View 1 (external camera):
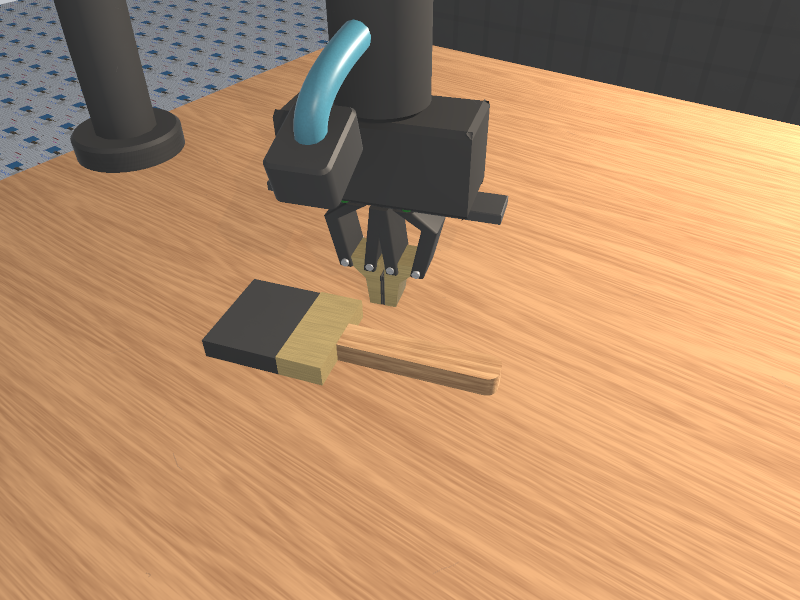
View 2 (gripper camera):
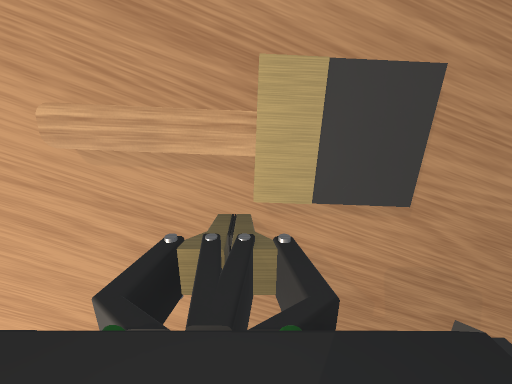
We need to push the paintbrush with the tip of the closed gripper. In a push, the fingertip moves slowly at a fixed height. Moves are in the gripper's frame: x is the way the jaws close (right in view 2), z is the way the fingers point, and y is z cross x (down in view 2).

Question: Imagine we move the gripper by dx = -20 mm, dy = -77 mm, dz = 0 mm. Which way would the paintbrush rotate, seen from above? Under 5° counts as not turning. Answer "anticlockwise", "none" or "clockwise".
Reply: clockwise
